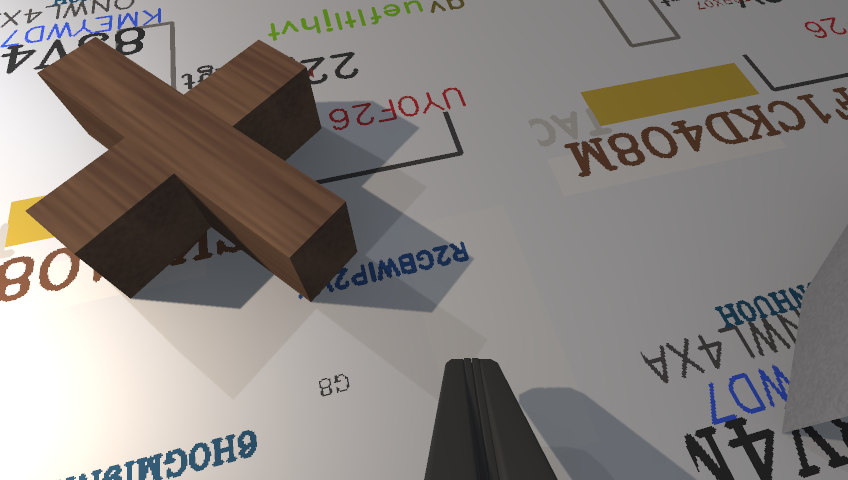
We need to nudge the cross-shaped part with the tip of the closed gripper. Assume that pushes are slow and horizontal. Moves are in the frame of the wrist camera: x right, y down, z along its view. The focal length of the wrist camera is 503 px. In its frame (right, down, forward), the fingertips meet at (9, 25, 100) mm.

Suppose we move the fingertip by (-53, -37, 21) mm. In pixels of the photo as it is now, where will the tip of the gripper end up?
(239, 189)

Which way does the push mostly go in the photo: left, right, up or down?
left

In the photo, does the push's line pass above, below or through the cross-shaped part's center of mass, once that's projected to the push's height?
Through it

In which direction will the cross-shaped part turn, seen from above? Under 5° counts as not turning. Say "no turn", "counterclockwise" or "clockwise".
no turn

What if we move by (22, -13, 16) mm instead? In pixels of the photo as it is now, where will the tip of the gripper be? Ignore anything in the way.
(559, 290)
